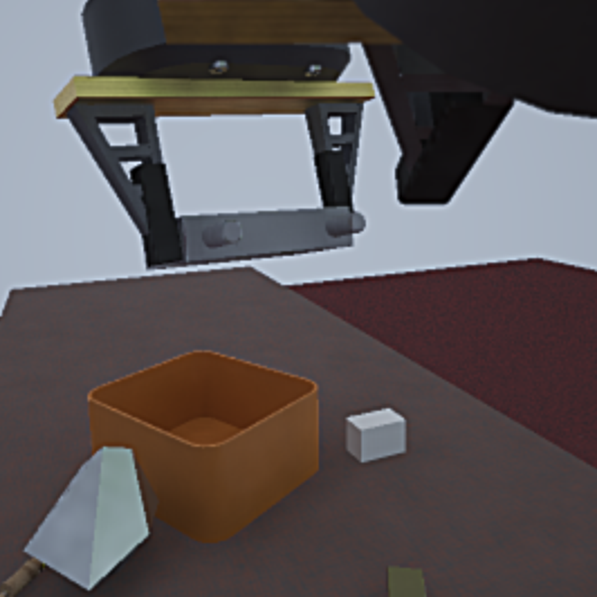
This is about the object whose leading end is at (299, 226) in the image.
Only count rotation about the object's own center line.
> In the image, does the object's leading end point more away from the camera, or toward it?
toward
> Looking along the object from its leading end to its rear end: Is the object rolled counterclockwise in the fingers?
no
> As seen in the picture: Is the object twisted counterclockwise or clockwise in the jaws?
clockwise
